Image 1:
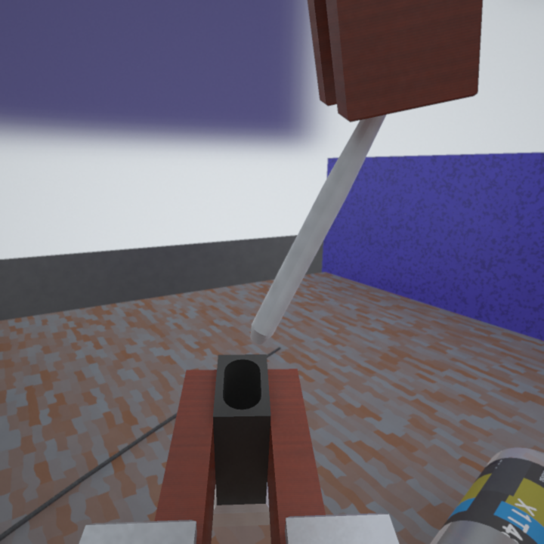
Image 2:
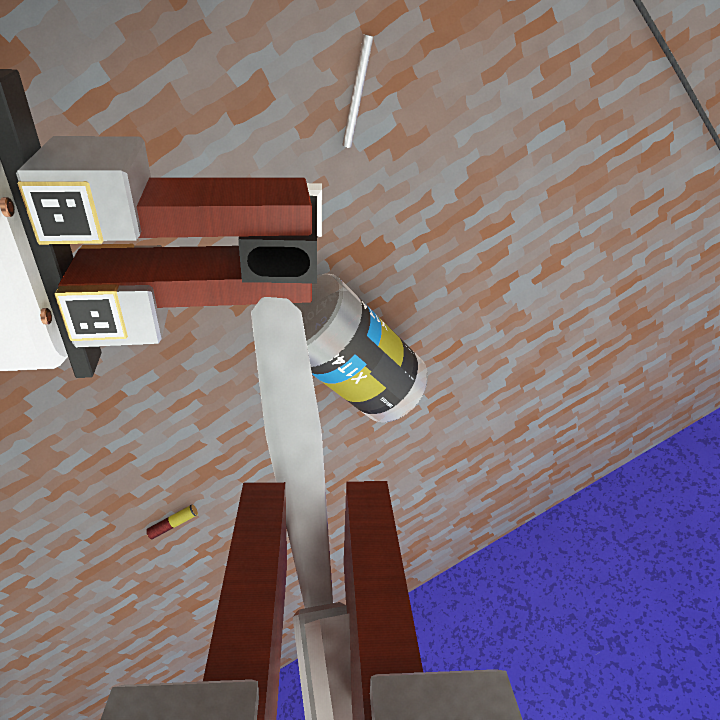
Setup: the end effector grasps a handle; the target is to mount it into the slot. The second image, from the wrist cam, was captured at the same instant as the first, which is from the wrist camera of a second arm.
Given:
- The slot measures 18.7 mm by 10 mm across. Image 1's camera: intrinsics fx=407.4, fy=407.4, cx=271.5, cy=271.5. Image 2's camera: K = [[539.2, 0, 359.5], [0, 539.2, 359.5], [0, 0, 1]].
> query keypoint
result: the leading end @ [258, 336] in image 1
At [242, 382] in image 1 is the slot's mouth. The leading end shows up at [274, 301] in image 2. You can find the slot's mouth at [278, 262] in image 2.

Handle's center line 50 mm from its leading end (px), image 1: [357, 148]
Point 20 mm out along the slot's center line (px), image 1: [242, 321]
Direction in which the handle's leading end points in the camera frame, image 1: [-0.44, 0.86, 0.27]
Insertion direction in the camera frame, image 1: [-0.04, 0.87, 0.48]
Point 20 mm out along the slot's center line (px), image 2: [274, 296]
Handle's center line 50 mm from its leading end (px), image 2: [299, 473]
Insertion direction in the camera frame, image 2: [-0.06, -0.61, 0.79]
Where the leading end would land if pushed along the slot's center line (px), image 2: [278, 274]
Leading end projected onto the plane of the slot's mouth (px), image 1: [257, 383]

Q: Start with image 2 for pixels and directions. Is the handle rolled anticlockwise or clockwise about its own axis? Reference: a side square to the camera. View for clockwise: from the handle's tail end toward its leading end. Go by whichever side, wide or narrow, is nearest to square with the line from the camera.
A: Clockwise

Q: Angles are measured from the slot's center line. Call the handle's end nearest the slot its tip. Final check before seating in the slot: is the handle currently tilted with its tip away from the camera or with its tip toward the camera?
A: It is tilted with its tip 23.1° toward the camera.

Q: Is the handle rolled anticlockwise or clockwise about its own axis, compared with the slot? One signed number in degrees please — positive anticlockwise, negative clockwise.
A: -17.8

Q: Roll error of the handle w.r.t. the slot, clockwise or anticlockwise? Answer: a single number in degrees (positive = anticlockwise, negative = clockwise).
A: -17.8

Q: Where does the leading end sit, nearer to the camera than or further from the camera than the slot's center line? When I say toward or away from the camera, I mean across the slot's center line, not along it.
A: Further

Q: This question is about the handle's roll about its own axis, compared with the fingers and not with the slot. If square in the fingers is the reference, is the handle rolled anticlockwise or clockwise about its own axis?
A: Clockwise

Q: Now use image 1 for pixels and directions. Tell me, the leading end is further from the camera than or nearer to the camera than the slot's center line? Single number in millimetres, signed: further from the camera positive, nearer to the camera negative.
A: -0.2
